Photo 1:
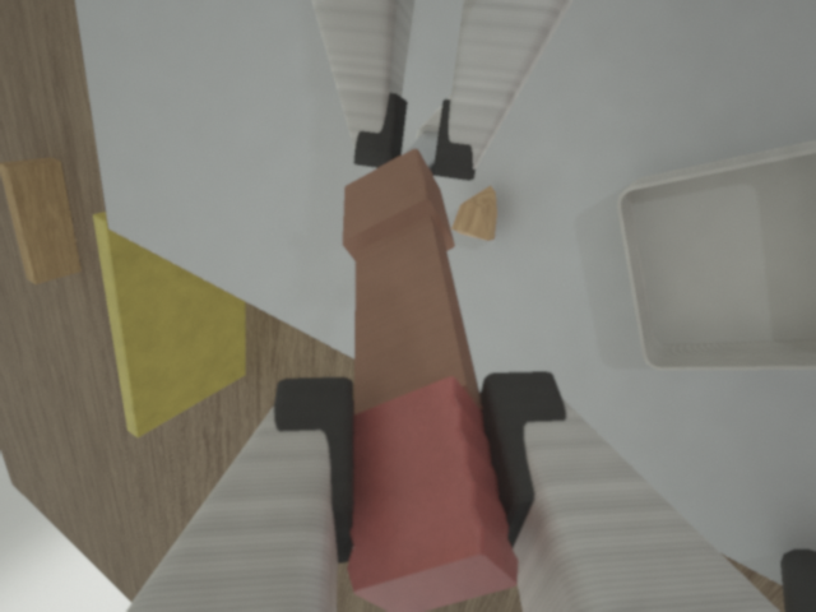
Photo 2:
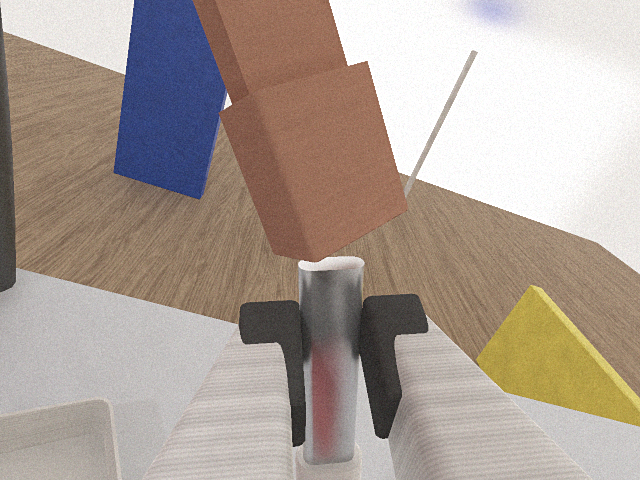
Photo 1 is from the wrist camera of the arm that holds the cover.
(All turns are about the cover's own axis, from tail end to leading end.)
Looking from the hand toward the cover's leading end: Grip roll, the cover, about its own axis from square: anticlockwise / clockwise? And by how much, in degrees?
anticlockwise, 31°
